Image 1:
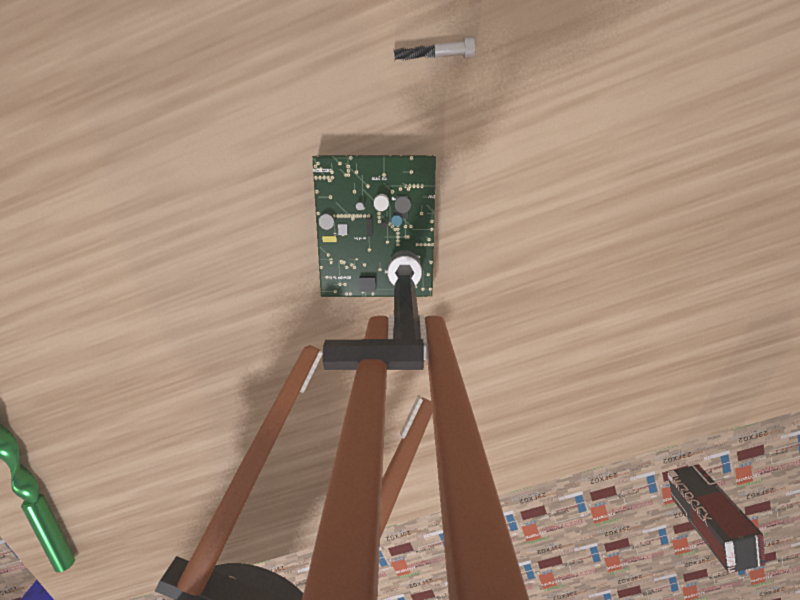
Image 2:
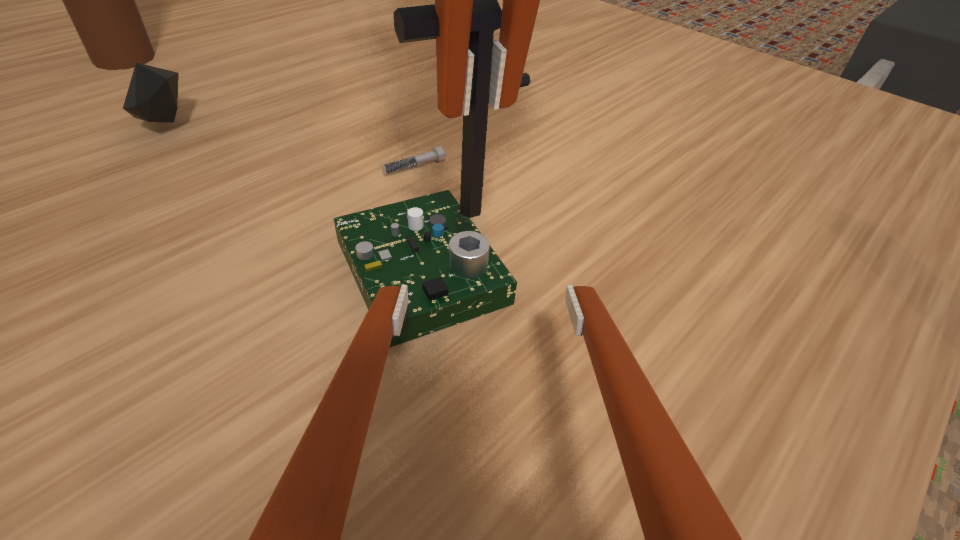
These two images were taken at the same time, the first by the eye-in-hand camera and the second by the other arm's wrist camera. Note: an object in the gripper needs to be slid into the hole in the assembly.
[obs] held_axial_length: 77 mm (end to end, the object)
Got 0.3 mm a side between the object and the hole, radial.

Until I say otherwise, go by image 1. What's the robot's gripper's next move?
It's lined up and straight, so push it straight in.
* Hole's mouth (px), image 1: (404, 273)
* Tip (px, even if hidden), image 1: (404, 283)
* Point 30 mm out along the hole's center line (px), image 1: (405, 292)
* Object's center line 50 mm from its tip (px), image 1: (406, 326)
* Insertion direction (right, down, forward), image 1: [0.00, -0.33, 0.94]
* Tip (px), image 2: (470, 211)
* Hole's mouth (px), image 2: (469, 243)
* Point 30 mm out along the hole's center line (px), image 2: (472, 183)
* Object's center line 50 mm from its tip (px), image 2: (477, 88)
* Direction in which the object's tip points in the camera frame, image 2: [-0.05, 0.71, 0.70]
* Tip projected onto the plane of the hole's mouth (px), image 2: (468, 243)
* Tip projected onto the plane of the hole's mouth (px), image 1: (404, 273)
